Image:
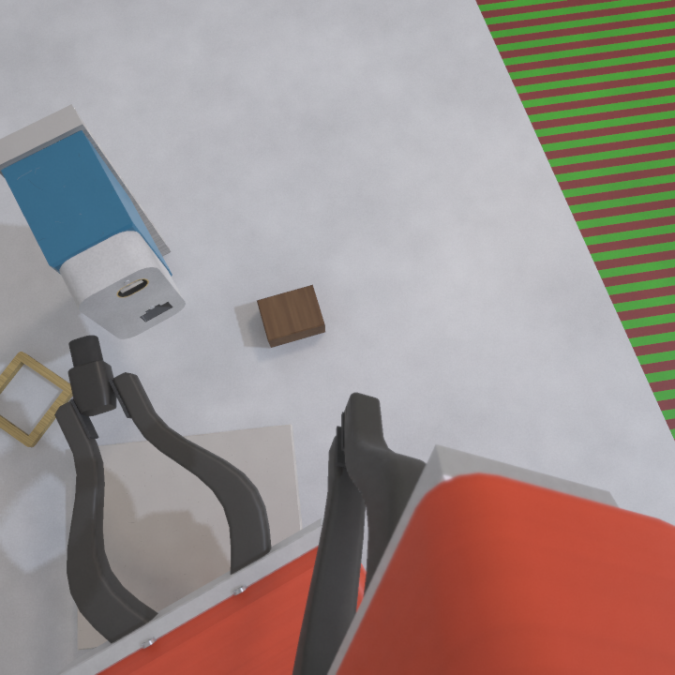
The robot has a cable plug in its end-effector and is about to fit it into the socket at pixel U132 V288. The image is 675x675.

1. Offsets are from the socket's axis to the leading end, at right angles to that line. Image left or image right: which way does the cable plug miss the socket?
Image left
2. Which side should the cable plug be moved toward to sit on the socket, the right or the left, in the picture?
right
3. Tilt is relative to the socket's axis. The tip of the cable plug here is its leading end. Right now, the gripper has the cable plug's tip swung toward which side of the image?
Right
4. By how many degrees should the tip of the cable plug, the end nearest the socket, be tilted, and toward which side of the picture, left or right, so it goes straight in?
12.5° to the left
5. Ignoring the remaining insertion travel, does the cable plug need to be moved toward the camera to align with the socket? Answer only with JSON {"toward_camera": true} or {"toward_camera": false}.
{"toward_camera": true}
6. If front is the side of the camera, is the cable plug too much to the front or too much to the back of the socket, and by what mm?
Too much to the back, 19 mm.
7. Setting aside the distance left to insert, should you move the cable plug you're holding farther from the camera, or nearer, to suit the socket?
Nearer
